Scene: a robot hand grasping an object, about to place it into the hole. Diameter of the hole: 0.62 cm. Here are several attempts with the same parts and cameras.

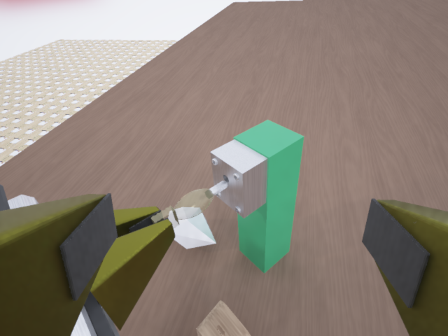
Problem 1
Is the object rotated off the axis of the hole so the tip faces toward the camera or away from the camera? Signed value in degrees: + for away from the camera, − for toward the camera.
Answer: -2.1
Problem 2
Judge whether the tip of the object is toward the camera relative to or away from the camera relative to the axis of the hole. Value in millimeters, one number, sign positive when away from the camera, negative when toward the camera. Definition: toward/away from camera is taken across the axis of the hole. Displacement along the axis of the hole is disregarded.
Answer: 3.5

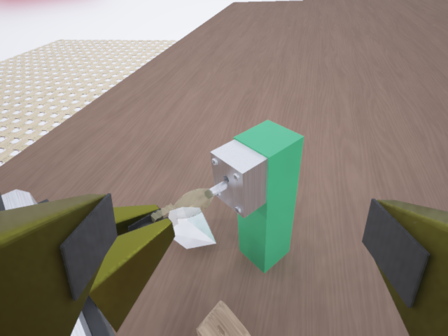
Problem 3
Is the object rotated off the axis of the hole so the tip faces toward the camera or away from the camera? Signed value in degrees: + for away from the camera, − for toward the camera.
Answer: 3.2
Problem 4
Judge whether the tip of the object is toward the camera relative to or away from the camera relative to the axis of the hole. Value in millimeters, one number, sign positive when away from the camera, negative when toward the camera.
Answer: 3.2

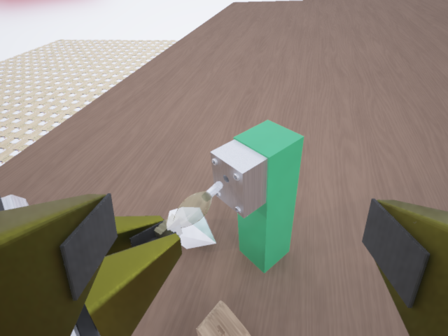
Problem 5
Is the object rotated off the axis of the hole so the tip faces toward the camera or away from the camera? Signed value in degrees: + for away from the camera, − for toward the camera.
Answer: 9.5
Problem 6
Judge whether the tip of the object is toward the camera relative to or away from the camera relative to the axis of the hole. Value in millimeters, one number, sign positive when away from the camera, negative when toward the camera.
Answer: -0.8

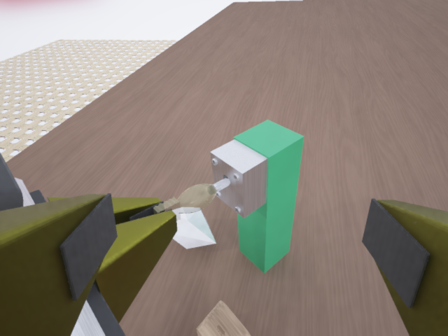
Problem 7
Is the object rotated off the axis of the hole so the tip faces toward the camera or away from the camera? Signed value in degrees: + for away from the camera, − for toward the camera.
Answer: 7.2
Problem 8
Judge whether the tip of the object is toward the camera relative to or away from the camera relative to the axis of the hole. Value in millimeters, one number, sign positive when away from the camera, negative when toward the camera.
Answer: -1.8

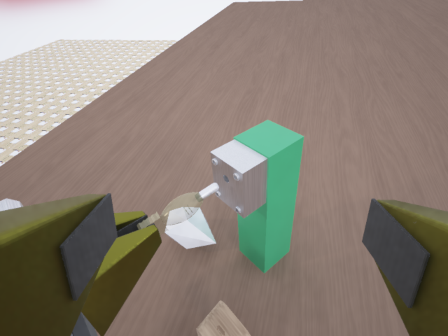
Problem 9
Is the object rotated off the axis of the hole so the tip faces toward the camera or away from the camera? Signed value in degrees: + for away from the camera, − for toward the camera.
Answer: -12.3
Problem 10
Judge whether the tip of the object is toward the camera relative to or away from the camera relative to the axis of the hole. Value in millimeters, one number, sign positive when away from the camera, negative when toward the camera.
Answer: -2.4

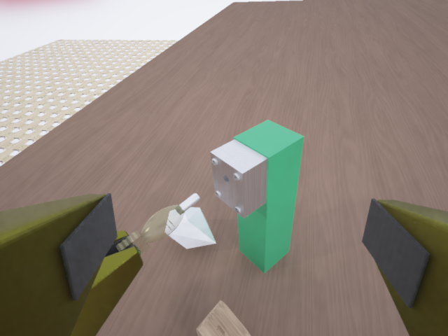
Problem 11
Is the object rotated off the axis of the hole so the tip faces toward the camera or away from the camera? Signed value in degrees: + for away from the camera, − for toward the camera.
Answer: -8.1
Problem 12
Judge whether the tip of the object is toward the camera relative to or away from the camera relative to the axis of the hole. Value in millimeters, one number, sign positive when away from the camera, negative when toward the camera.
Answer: 0.1
